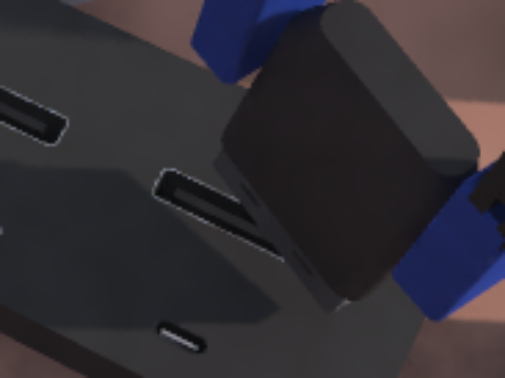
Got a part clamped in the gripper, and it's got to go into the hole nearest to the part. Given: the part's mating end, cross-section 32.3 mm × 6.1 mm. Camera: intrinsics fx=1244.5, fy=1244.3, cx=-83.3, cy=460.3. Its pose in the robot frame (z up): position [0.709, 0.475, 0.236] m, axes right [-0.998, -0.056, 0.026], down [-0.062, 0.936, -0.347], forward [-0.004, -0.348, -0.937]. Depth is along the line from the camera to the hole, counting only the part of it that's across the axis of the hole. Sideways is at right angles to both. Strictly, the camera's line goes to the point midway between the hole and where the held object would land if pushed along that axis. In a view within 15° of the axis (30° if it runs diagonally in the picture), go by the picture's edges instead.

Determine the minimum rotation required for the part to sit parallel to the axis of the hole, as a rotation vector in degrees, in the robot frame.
[5, 3, 0]
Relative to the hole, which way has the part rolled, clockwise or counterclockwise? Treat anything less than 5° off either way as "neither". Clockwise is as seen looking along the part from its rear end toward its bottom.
Clockwise
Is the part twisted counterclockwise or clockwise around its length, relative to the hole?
Clockwise
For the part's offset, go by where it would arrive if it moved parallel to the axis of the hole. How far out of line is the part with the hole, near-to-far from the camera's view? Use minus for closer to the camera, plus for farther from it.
-2.6 mm
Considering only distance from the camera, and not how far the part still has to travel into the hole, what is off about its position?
It is too close to the camera
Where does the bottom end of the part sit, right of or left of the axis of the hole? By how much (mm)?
Right, 6.3 mm
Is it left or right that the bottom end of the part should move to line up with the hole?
Left
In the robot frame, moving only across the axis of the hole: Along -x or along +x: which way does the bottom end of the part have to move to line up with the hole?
+x
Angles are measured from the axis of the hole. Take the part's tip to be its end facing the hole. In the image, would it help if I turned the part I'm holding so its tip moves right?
Yes
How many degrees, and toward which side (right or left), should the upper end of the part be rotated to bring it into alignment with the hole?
5° to the left
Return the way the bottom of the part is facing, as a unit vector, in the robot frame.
[0.05, -0.09, -0.99]
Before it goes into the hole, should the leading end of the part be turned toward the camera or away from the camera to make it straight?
toward
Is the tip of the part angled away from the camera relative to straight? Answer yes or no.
yes
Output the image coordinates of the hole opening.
x=243, y=221
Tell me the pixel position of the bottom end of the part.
x=281, y=230
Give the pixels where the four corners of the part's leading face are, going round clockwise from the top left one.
x=209, y=164, x=238, y=147, x=355, y=298, x=327, y=316
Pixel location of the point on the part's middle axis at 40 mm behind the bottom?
x=387, y=101
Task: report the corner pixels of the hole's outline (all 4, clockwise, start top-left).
x=166, y=167, x=337, y=249, x=323, y=278, x=150, y=194
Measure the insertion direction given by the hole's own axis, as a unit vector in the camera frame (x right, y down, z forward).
[-0.03, 0.35, 0.94]
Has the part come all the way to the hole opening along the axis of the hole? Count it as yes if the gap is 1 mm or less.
No
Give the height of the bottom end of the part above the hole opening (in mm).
6.3 mm
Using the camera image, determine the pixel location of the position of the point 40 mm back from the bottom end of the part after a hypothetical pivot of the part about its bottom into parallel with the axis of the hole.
x=370, y=77
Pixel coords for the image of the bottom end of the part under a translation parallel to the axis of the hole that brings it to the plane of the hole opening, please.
x=270, y=249
